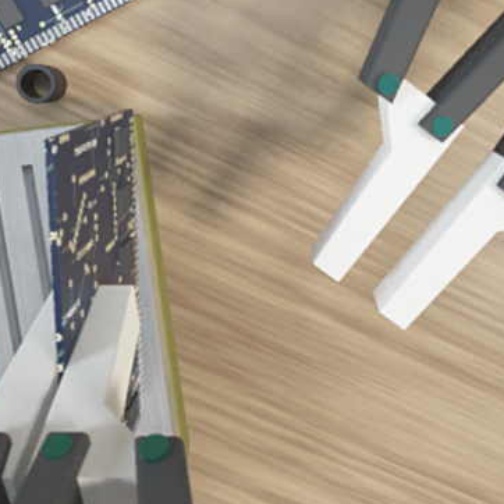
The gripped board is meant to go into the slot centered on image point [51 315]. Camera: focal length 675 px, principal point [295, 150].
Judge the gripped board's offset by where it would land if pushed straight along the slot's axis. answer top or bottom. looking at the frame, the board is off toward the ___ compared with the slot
top
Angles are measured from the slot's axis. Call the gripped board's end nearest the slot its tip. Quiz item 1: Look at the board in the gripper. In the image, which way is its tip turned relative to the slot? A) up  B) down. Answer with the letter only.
A
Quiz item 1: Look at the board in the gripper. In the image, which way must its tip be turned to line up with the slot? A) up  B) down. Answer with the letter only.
B
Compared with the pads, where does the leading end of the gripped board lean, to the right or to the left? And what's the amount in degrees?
0°
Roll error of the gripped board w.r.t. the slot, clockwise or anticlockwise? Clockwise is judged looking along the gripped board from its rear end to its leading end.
Clockwise
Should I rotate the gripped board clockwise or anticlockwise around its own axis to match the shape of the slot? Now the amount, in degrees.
Anticlockwise, 7°
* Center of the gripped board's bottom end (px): [135, 265]
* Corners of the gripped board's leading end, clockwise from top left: [127, 116], [133, 116], [143, 404], [137, 404]
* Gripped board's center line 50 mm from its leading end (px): [78, 345]
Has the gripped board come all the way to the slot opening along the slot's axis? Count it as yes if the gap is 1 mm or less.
No
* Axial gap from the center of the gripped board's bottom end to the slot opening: 0.0089 m
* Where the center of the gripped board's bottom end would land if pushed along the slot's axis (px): [139, 257]
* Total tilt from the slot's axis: 7°
